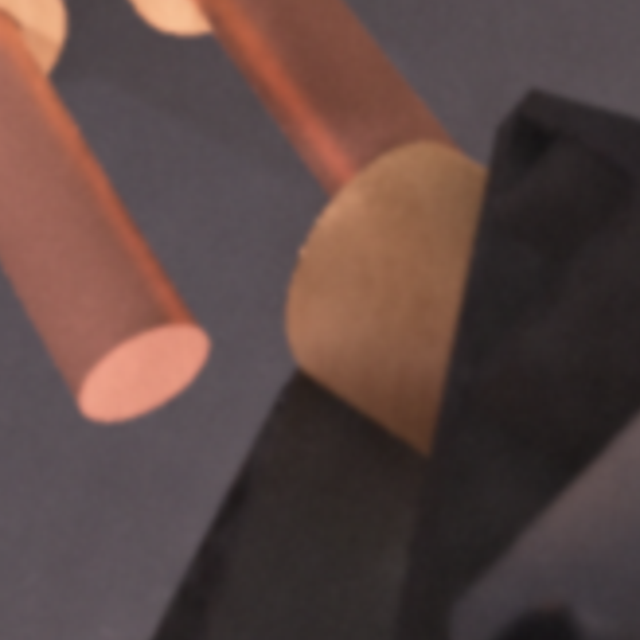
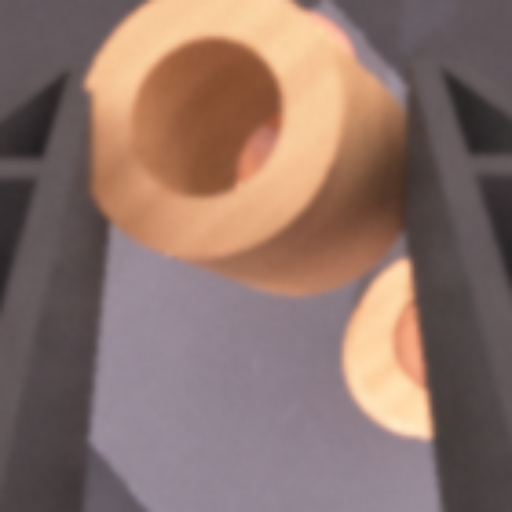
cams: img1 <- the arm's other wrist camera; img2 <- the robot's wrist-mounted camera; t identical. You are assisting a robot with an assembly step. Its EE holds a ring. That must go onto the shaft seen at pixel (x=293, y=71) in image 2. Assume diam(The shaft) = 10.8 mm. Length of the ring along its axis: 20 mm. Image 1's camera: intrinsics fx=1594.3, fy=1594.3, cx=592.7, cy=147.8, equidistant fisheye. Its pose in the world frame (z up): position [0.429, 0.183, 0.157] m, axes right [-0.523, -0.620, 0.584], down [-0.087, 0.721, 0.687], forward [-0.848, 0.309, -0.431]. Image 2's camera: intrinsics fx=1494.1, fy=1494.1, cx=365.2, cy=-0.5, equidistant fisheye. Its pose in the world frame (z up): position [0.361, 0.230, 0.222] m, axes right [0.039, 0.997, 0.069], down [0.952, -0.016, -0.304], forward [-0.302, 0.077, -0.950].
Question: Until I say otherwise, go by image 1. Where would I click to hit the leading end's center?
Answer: (381, 263)
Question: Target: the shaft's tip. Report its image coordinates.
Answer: (438, 231)
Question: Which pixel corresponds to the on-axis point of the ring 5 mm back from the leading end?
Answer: (431, 293)
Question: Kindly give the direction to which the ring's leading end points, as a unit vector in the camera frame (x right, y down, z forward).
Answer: [-0.78, -0.39, 0.49]
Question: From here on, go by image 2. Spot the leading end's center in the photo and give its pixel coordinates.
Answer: (302, 176)
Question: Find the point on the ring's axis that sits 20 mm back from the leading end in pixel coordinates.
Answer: (208, 118)
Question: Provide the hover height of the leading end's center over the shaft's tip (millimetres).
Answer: 3.5 mm
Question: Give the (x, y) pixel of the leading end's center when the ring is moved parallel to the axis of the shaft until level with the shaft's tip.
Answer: (301, 183)
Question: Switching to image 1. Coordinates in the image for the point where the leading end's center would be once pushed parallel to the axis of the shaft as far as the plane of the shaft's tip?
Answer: (357, 229)
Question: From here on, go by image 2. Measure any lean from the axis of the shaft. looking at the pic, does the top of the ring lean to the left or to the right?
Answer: left
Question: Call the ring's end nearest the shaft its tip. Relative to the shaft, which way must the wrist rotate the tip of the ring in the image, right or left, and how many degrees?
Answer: Left, 20 degrees
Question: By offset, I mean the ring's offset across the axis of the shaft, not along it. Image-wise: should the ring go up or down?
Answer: Up
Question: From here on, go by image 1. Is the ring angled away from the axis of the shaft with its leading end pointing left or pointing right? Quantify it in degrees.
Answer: Left, 19°
